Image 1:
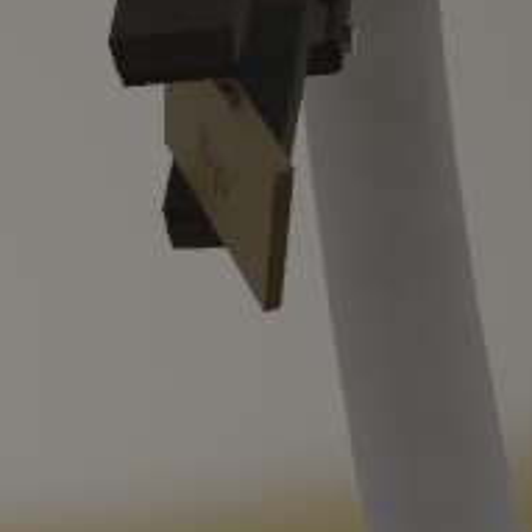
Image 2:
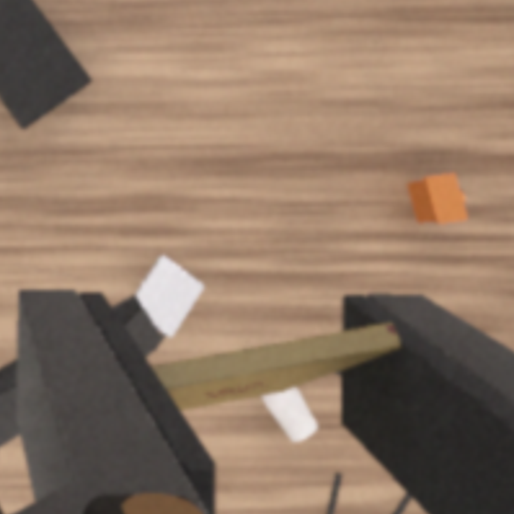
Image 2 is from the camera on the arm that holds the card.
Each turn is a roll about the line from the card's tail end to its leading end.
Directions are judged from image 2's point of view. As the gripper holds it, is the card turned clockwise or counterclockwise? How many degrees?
Counterclockwise, 10°
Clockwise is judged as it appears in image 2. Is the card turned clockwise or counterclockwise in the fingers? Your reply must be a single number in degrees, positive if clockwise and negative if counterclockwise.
-10
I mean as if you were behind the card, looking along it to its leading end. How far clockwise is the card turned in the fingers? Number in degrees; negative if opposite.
-10
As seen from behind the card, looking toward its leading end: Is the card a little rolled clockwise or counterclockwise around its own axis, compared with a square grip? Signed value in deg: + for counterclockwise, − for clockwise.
+10
